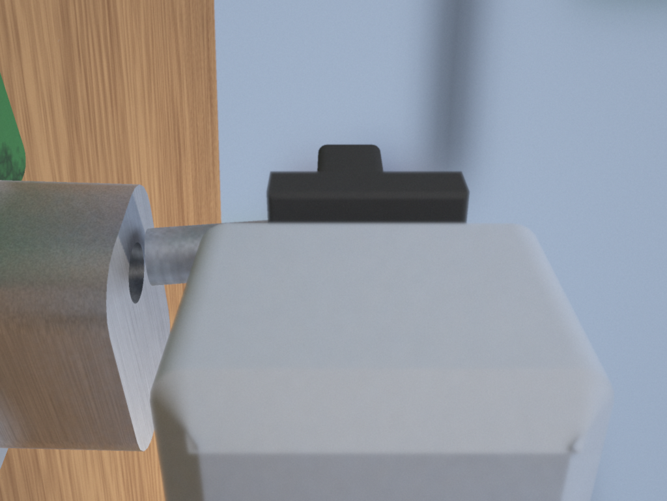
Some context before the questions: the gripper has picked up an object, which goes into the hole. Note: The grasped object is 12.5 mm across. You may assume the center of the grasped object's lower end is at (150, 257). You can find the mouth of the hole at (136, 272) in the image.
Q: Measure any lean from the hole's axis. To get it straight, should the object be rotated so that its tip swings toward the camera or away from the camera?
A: Away from the camera
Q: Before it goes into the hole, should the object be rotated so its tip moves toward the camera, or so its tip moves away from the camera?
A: It should be rotated so its tip moves away from the camera.
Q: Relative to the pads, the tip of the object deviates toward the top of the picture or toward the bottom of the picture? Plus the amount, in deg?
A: Down, 2°
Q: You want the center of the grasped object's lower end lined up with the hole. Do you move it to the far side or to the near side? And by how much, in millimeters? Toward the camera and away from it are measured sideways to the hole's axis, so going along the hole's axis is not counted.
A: Near side, 3.3 mm
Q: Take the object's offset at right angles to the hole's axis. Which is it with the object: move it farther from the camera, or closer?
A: Move it closer to the camera, 3.3 mm.
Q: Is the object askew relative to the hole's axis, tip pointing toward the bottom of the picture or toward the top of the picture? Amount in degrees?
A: Down, 6°
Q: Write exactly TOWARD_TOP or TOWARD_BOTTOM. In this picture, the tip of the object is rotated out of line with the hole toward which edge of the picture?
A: TOWARD_BOTTOM
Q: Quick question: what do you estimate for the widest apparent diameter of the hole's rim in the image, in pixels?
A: 61 px
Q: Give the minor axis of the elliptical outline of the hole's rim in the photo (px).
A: 15 px
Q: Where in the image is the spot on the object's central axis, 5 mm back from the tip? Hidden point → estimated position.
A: (173, 255)
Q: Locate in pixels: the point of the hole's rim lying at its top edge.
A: (137, 242)
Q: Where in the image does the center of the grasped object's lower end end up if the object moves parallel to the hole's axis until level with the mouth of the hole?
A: (141, 256)
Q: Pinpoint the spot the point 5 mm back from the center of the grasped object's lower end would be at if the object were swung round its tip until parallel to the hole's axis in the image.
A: (173, 257)
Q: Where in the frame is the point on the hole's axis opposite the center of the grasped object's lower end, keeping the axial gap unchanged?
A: (146, 273)
